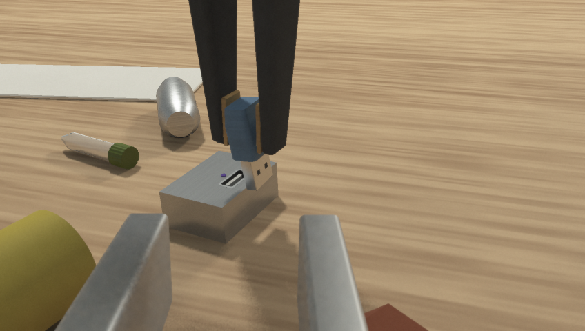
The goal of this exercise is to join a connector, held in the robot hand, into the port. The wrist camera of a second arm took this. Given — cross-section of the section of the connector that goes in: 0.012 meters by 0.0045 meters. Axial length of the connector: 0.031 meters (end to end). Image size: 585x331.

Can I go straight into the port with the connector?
Not yet. Tilt the connector's top 8 degrees right, pivoting on its tip. Shift the connector 8.9 mm left and 8.0 mm farther from the camera. Then push it straight in.
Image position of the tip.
(260, 182)
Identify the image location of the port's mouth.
(235, 178)
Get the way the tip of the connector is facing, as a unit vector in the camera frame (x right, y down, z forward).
[0.16, 0.88, 0.45]
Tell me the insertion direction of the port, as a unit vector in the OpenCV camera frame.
[0.03, 0.89, 0.46]
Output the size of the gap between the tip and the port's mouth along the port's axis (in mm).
1.7
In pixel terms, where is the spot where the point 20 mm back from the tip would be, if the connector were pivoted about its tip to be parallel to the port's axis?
(256, 131)
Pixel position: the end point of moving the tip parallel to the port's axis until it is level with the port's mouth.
(260, 186)
